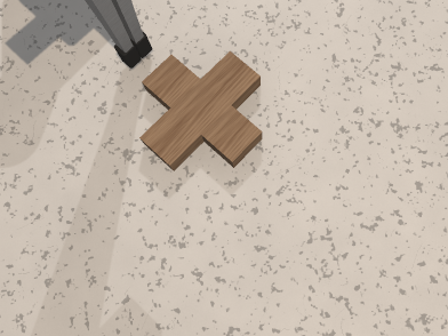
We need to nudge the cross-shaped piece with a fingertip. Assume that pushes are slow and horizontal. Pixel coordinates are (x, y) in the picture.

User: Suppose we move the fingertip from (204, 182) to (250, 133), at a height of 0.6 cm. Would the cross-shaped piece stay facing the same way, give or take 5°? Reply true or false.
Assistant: false
